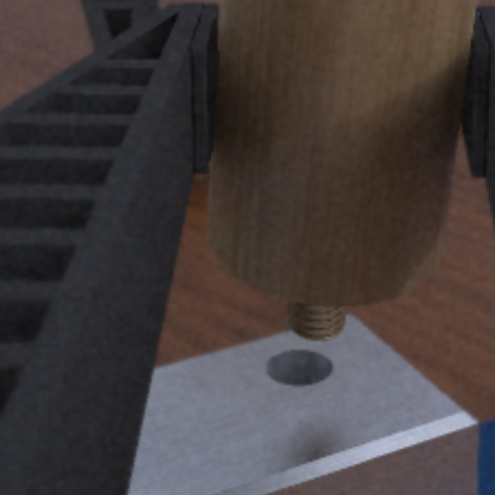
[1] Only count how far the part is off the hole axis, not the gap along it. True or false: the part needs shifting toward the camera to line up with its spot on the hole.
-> False
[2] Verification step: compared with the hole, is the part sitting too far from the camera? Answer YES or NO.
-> NO
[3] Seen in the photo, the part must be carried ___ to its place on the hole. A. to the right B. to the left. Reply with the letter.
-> B
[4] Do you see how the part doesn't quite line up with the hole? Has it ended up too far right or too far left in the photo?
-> It's ended up too far right.
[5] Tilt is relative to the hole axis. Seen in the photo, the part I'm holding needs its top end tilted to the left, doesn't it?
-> Yes
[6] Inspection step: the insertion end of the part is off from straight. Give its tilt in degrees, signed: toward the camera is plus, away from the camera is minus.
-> -9°
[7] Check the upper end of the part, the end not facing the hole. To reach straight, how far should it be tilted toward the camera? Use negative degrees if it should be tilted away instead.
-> -9°
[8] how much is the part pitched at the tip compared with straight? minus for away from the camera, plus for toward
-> -9°
